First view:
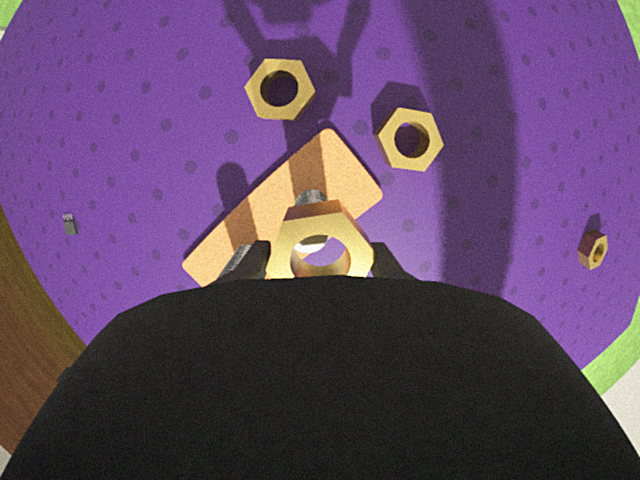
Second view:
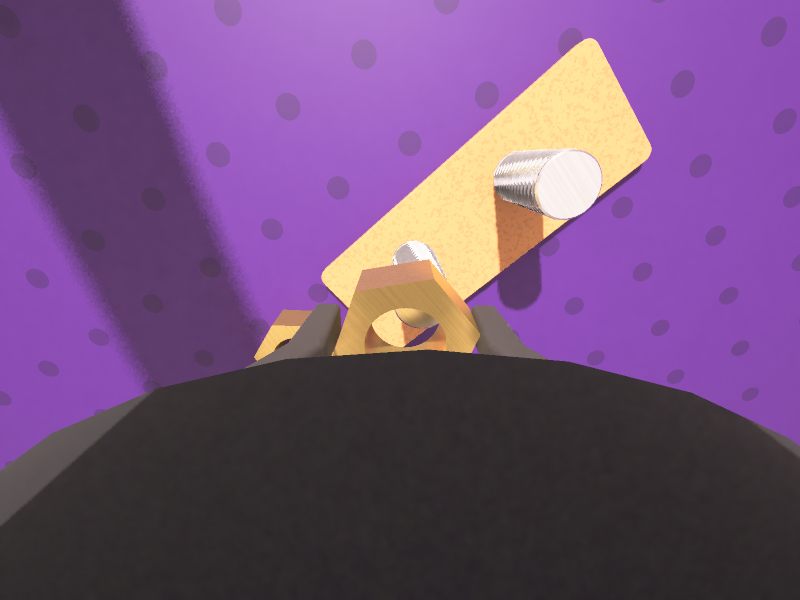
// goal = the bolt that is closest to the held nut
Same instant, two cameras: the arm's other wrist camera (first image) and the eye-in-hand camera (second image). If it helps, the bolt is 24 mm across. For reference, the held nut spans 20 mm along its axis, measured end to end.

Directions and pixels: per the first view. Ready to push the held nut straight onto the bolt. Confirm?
No. Shift the held nut 7.1 mm to the left and 1.1 mm away from the viewer. Then push it straight on.
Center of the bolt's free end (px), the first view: (306, 233)
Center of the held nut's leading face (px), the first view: (320, 242)
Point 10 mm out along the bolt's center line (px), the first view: (304, 240)
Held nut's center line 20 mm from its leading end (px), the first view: (320, 262)
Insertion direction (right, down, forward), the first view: [0.02, -0.38, 0.92]
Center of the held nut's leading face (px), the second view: (405, 316)
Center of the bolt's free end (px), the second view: (422, 302)
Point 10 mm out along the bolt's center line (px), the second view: (425, 313)
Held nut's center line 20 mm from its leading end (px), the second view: (405, 345)
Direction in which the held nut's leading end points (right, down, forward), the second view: [-0.01, -0.38, 0.92]
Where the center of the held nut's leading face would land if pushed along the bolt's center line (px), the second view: (404, 303)
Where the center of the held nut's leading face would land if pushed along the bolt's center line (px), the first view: (320, 233)
